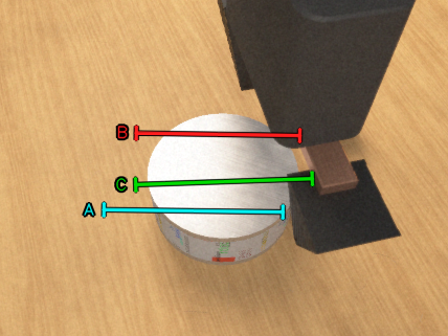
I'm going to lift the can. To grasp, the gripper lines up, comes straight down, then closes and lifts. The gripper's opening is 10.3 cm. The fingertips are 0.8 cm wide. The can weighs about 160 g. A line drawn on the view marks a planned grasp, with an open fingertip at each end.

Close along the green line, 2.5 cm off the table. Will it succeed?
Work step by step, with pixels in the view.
Open fingertips: (135, 184) and (312, 178)
Way in: clear.
The fingers overlap it by 1.0 cm from their tips.
Width at the pads: 8.4 cm
Once gripped, the pads press on it head-on.
Weight: about 160 g
Center of mass: (222, 187), 0.1 cm horizontally from the middle of where it's gripped
The pads can hold that.
Answer: Yes.
